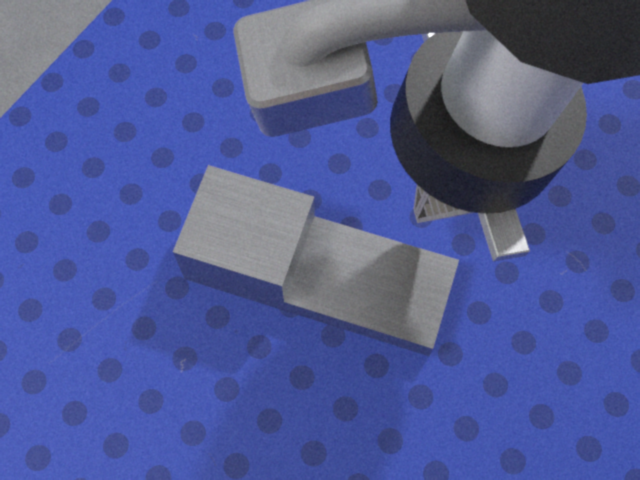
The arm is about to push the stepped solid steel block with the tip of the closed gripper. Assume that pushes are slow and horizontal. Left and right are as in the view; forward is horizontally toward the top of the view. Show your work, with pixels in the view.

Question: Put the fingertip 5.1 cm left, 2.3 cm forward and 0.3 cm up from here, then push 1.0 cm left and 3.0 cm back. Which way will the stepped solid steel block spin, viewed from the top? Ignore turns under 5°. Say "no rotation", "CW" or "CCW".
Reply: Center of mass: (291, 255)
Path: (316, 166) to (295, 225)
The line of the push goes through the center of mass.
That leaves almost no lever to turn it.
Answer: no rotation
